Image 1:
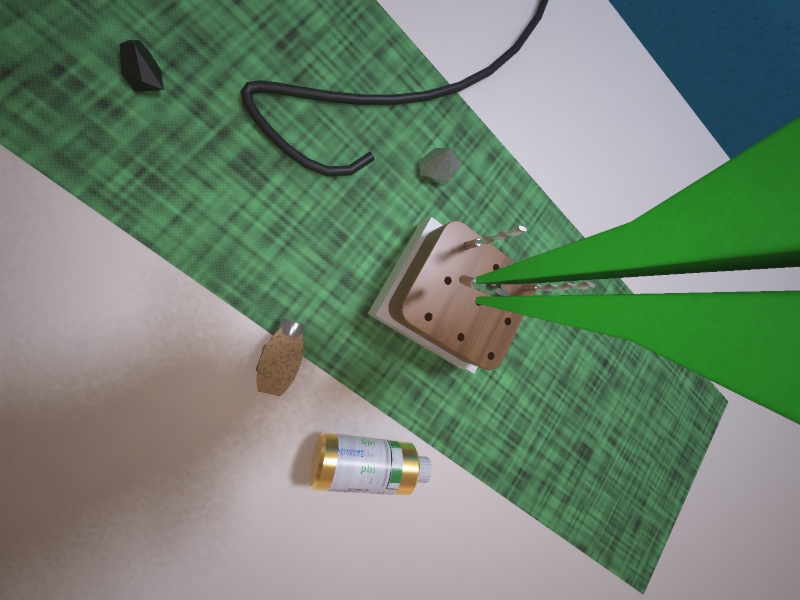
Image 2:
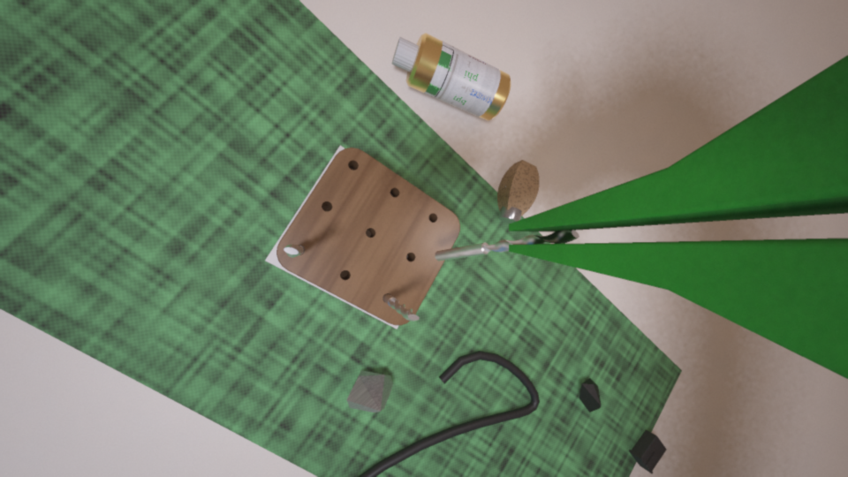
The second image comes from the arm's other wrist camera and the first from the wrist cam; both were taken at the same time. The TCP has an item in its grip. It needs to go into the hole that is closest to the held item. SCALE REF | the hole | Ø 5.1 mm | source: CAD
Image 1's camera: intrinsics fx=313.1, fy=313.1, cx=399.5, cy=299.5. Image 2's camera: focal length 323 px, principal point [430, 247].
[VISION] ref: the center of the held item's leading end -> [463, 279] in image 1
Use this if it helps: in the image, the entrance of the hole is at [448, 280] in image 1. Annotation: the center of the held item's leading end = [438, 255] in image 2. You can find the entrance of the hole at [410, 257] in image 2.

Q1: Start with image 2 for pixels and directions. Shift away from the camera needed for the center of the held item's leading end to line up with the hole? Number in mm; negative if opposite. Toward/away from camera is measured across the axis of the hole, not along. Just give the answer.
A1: -5

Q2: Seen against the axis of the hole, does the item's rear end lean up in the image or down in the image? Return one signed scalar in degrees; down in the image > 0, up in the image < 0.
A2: -8.8

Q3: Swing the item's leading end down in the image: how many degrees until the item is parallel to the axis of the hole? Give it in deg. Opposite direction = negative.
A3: -8.8

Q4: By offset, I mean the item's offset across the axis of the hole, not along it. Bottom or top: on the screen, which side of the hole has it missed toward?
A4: top

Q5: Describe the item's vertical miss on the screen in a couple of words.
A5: Too far up

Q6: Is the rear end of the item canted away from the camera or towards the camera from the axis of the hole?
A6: away

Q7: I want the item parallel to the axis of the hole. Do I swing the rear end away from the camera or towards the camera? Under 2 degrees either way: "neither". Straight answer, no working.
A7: towards
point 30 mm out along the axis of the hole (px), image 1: [476, 277]
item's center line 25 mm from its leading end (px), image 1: [473, 283]
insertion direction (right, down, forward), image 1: [-0.33, 0.00, 0.95]
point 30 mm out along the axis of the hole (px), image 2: [429, 258]
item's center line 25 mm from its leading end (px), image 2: [478, 249]
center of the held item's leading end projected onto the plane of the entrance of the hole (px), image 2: [420, 254]
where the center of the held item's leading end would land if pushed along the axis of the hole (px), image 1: [439, 282]
